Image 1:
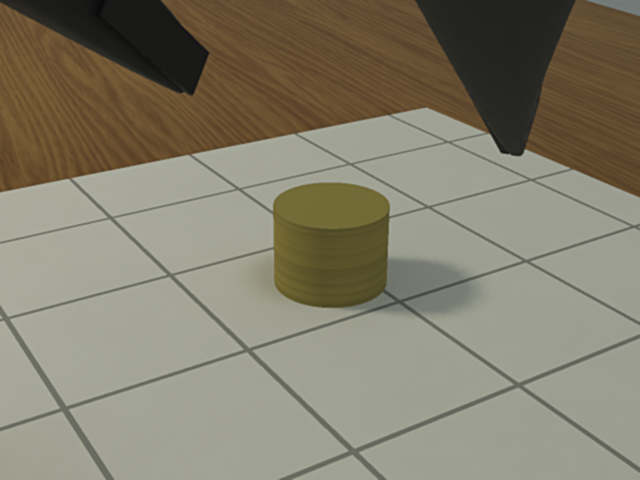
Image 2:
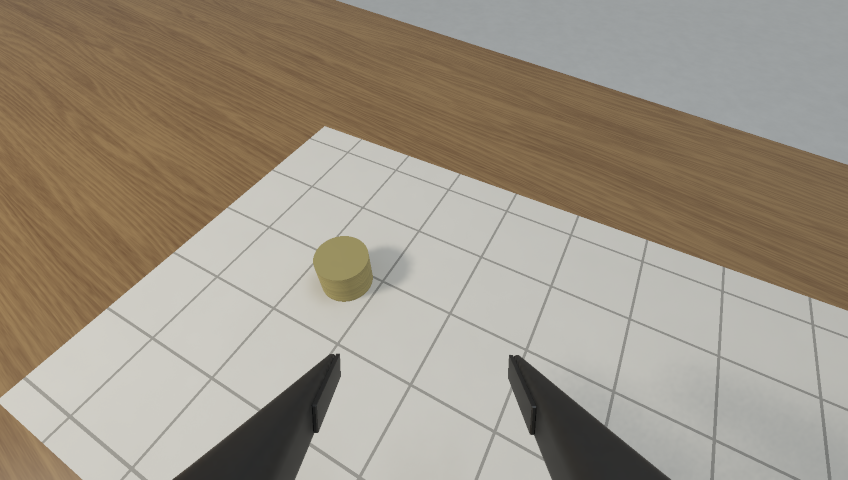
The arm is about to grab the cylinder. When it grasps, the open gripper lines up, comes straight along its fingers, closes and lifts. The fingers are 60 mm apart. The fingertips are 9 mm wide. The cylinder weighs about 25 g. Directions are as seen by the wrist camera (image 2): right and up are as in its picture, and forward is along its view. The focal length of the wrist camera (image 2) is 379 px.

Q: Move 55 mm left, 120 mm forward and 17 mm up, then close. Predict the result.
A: It's held firmly, and lifts cleanly.
